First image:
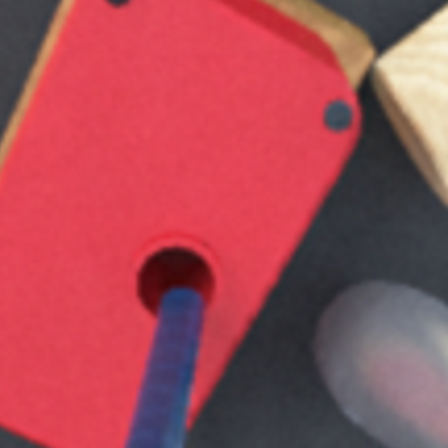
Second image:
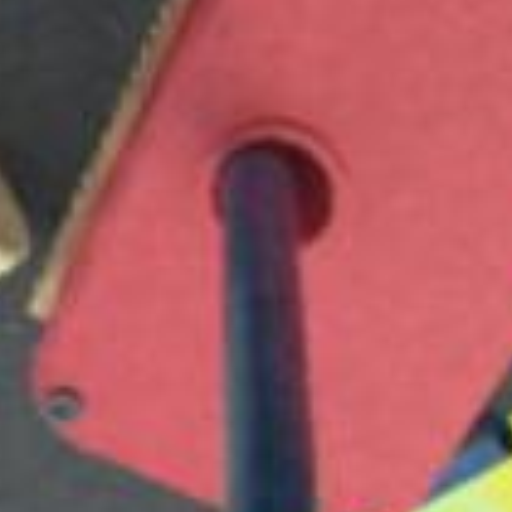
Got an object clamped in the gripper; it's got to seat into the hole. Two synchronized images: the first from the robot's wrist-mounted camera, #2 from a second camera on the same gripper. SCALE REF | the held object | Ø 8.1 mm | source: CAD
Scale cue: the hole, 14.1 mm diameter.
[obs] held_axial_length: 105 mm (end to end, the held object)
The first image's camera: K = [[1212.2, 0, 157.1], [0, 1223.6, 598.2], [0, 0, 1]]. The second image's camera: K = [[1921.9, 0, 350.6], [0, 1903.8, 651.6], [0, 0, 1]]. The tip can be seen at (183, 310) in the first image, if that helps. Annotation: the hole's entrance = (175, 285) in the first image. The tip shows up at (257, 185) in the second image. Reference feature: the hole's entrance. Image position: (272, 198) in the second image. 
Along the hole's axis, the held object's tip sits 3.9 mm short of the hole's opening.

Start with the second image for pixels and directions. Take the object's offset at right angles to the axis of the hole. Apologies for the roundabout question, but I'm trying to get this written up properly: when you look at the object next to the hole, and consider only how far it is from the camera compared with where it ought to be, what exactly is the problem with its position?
It's too close to the camera
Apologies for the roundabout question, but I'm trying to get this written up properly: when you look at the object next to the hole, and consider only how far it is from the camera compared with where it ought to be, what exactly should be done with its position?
Move it farther from the camera
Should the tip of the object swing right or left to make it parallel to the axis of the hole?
Right
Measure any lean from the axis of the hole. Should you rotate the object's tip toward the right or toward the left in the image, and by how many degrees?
Toward the right, 4°
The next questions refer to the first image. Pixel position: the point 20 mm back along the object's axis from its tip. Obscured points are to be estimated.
(173, 356)
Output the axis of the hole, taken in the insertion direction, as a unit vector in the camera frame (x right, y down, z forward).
[0.02, -0.57, 0.82]
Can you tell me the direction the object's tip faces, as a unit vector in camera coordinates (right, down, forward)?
[0.10, -0.56, 0.82]
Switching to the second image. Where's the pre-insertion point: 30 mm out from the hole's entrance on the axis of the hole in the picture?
(256, 315)
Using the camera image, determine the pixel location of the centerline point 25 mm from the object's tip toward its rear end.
(261, 284)
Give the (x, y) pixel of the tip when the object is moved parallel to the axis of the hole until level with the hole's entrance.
(260, 172)
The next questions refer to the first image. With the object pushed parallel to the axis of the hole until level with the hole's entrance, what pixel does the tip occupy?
(183, 302)
